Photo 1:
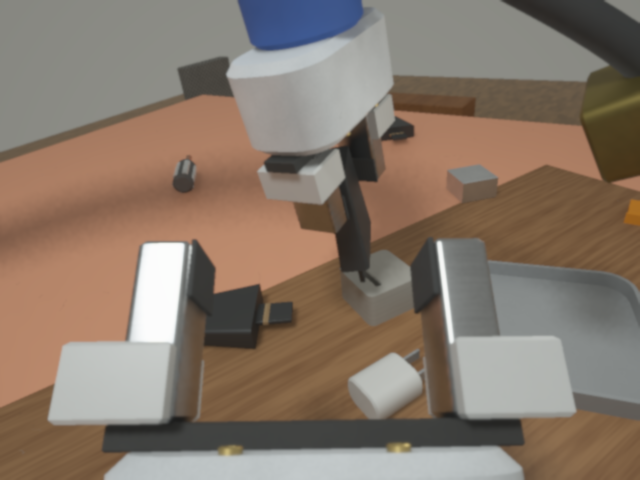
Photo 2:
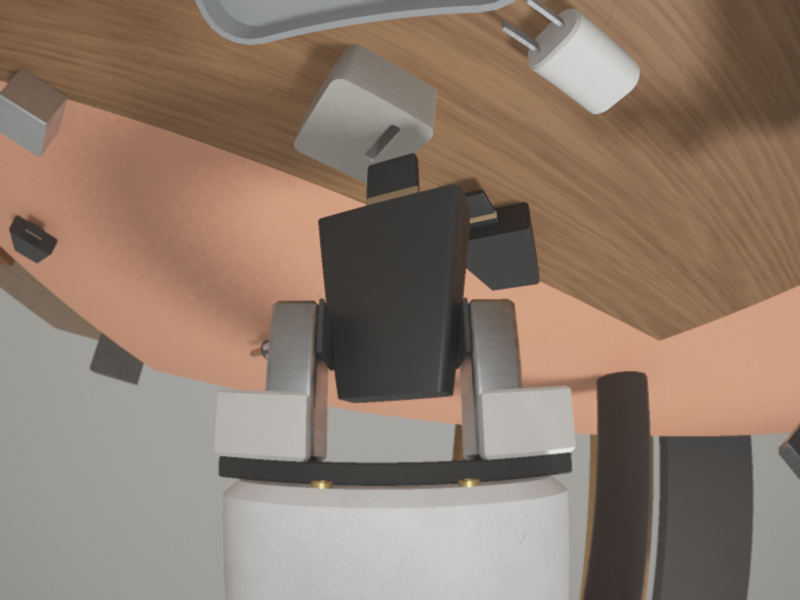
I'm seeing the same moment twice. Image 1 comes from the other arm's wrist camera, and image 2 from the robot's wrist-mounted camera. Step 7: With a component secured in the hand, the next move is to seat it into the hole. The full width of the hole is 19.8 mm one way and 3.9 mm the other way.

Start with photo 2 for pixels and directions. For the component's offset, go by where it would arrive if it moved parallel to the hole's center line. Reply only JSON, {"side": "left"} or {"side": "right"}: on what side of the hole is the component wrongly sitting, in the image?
{"side": "right"}
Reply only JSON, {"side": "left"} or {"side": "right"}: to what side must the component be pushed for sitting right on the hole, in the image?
{"side": "left"}
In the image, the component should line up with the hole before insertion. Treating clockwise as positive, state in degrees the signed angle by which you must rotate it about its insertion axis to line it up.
-35°
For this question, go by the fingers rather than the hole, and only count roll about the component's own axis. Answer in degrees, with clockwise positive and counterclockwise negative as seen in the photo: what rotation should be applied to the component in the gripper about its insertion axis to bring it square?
+23°
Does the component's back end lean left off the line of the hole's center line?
no
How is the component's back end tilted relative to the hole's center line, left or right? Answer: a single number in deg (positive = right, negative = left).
8
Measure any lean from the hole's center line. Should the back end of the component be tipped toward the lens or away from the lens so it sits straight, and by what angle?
Toward the lens, 3°
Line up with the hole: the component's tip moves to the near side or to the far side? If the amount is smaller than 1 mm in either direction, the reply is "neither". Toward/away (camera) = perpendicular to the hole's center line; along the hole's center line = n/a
near side
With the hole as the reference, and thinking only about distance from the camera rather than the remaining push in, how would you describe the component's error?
Further from the camera than the target
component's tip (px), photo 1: [363, 273]
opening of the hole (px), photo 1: [370, 277]
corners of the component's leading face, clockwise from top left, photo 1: [361, 264], [366, 263], [365, 282], [360, 282]
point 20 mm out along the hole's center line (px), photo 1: [369, 252]
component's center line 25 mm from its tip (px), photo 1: [356, 243]
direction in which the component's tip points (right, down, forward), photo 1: [0.23, 0.79, 0.57]
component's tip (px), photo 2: [392, 161]
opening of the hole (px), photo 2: [382, 143]
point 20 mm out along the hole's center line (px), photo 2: [373, 182]
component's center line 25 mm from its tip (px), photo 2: [392, 217]
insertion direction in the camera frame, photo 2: [0.12, -0.89, 0.44]
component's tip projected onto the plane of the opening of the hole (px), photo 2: [394, 150]
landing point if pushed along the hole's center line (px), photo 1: [363, 280]
